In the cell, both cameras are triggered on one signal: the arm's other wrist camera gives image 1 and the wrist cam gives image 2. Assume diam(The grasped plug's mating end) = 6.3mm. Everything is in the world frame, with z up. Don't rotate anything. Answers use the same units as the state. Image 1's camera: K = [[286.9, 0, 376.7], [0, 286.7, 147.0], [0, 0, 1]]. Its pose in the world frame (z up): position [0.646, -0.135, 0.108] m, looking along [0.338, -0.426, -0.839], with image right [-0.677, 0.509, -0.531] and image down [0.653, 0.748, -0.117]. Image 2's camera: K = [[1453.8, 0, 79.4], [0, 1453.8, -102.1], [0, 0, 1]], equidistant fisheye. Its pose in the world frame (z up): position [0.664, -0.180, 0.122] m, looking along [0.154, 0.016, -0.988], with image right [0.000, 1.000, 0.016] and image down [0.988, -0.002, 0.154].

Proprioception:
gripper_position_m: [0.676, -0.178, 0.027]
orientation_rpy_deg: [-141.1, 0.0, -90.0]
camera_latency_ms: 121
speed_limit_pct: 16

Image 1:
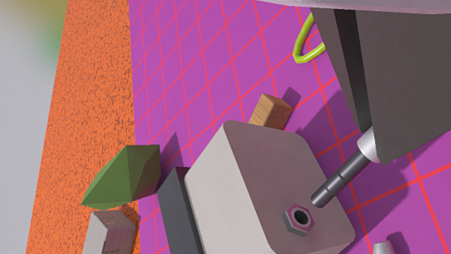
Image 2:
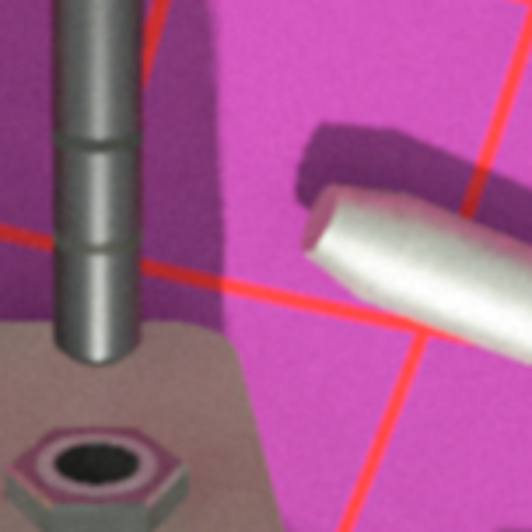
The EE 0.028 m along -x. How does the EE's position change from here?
[-0.028, 0.000, 0.000]
